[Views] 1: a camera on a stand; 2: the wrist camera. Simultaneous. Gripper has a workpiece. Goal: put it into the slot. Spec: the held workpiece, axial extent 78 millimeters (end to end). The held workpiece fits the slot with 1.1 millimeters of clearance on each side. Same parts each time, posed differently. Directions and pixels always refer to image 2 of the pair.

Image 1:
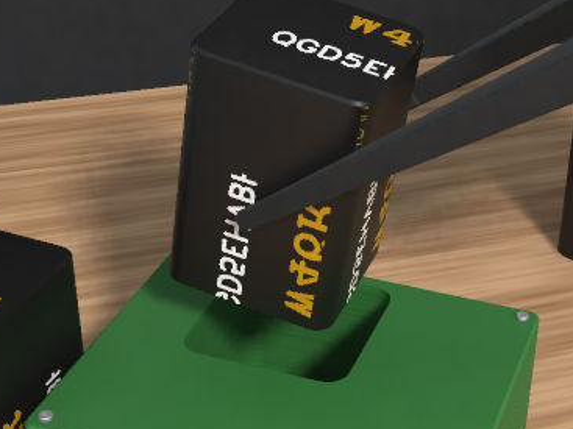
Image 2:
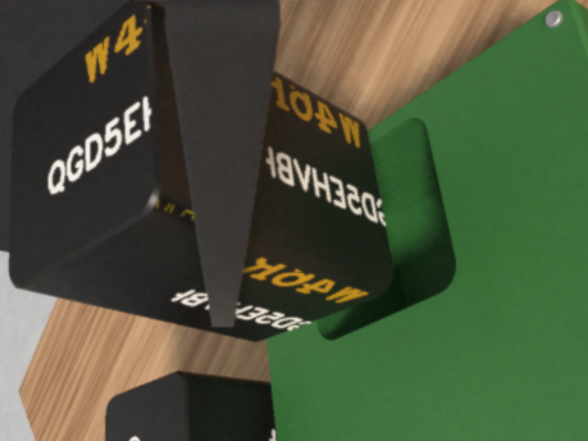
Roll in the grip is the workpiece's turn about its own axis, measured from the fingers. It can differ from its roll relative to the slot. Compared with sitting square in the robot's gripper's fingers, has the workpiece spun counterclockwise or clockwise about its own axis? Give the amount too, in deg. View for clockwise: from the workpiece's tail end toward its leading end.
counterclockwise, 1 degree
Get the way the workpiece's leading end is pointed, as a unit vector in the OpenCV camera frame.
[0.71, 0.24, 0.67]
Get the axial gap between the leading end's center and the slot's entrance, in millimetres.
24.3 mm

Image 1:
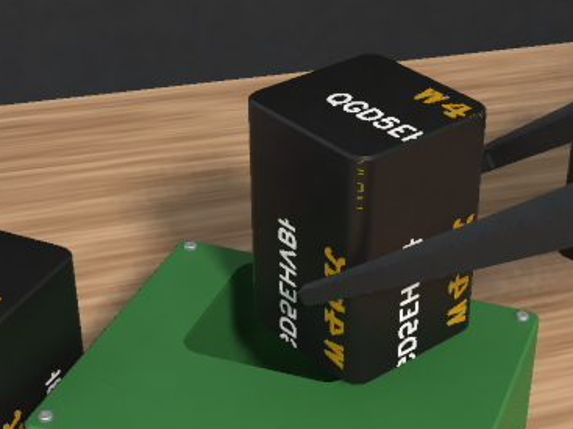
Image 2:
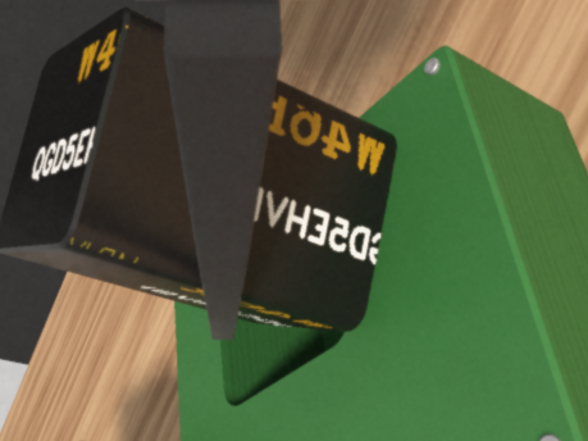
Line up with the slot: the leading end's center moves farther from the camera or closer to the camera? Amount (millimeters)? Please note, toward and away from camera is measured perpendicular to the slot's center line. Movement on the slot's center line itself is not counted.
farther, 13.0 mm
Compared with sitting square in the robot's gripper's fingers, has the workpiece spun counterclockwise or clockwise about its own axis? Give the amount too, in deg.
clockwise, 22 degrees
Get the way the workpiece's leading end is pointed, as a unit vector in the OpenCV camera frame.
[0.82, 0.27, 0.50]
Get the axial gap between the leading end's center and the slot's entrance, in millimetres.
0.9 mm

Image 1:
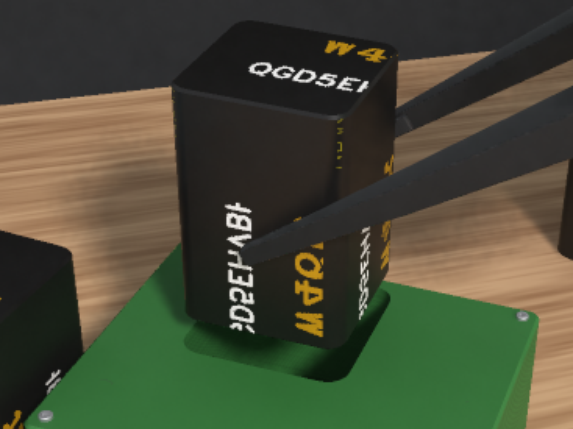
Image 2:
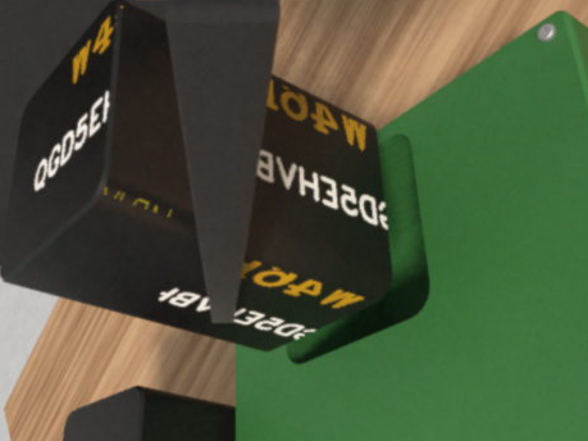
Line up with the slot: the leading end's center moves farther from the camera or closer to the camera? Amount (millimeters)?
0.0 mm
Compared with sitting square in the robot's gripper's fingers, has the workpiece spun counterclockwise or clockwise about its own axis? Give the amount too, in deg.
0 degrees
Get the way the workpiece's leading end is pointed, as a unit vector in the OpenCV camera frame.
[0.81, 0.28, 0.52]
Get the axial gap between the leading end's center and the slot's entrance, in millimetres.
11.0 mm

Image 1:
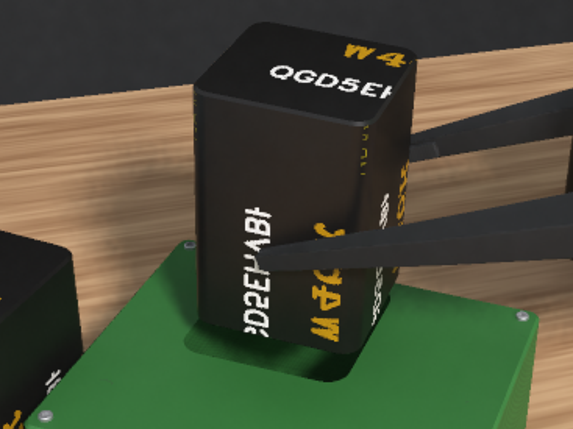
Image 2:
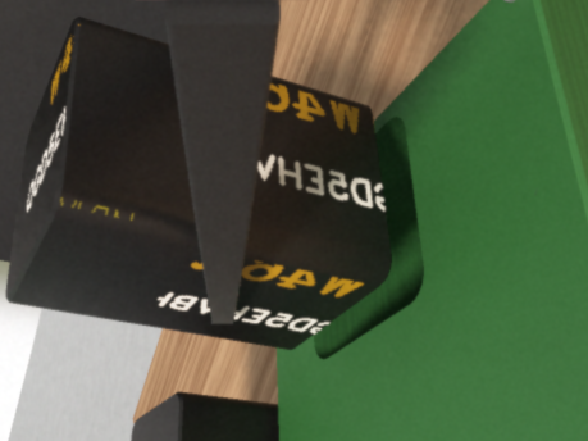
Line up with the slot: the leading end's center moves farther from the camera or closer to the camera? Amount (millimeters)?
farther, 4.4 mm
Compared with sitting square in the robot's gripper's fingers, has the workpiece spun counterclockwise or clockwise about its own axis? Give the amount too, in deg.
counterclockwise, 2 degrees
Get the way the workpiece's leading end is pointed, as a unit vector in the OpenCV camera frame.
[0.91, 0.20, 0.36]
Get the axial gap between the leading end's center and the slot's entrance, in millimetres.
11.7 mm

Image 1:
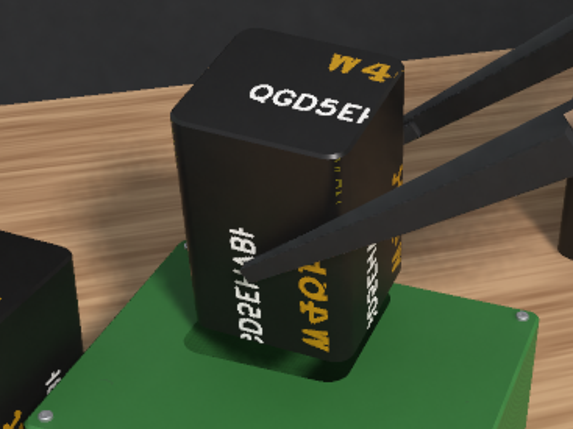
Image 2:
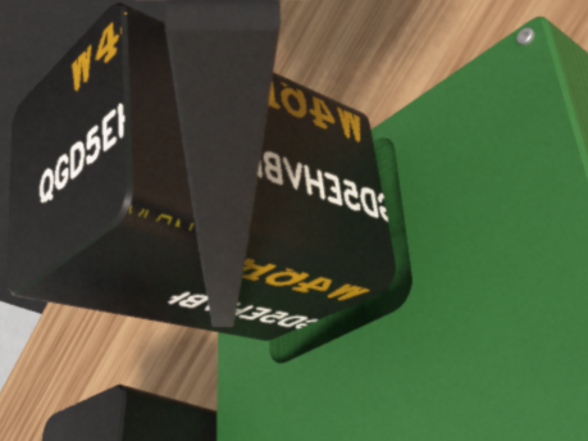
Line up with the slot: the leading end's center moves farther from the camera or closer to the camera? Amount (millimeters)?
farther, 1.1 mm
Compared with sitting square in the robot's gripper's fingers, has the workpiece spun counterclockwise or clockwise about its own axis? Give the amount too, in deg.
0 degrees
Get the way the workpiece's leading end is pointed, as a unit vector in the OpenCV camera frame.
[0.77, 0.21, 0.60]
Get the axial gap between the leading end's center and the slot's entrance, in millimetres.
9.8 mm
